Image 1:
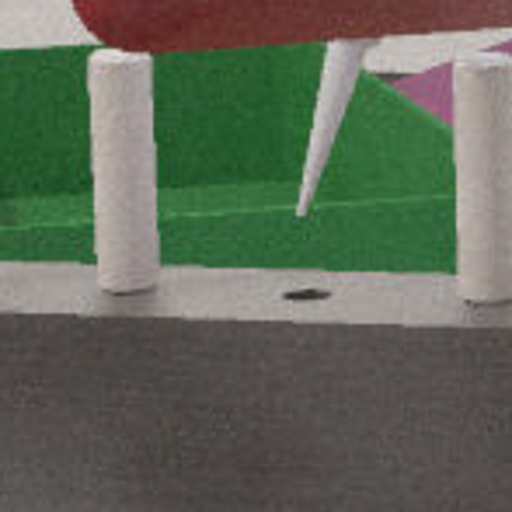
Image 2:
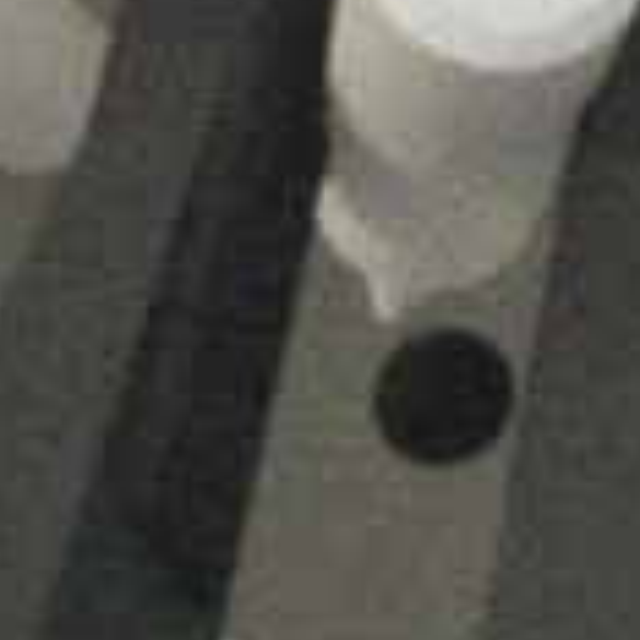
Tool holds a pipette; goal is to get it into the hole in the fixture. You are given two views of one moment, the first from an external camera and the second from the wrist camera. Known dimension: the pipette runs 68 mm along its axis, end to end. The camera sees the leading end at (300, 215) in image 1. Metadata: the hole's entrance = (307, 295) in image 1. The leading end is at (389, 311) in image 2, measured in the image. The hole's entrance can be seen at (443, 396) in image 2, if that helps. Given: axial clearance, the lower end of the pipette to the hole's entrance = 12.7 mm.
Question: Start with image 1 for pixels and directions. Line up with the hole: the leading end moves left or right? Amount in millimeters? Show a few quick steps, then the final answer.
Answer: Leading end at (300, 215), hole at (307, 295)
Gap along the axis ≈ 12.7 mm
Pushed straight in, it lands at (303, 292)
Its miss has a component of 4.1 px left
Scale that way ≈ 6.22 px/mm
Offset = 4.1 / 6.22 = 0.7 mm
So: Right, 0.7 mm
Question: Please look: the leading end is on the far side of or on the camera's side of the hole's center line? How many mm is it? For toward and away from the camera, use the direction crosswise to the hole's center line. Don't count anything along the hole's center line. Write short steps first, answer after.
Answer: Image 1: leading end at (300, 215), hole at (307, 295)
Image 2: leading end at (389, 311), hole at (443, 396)
Let g be the gap along the axis, d the offset away from image 1's camera, and s the offset to the right in image 1
s ≈ -0.7 mm
In image 1 it looks 12.8 mm out along the axis: 0.98 g + 0.22 d = 12.8
In image 2 it looks -1.7 mm across the axis (down is positive): -0.95 d - 0.31 s = -1.7
Solving: g = 12.6 mm, d = 2.0 mm
So: Far side, 2.0 mm
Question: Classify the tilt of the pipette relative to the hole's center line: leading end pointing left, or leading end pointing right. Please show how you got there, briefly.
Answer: Leading end at (300, 215)
20 mm back along its center line: (334, 96)
If it were straight, that would be at (296, 92)
The difference has a component of 37.4 px right
At about 6.25 px/mm, that's 37.4 / 6.25 = 6.0 mm
Its rear end leans asin(6.0 / 20) = 17° that way, so its leading end points left
So: Left
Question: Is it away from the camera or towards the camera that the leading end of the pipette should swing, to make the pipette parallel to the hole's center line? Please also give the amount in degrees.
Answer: Away, 5°
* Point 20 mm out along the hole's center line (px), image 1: (303, 173)
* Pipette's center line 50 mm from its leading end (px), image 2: (464, 64)
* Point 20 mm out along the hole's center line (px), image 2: (347, 319)
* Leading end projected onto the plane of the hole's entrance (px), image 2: (447, 360)
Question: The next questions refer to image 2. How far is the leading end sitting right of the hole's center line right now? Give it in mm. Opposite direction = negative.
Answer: 0.0
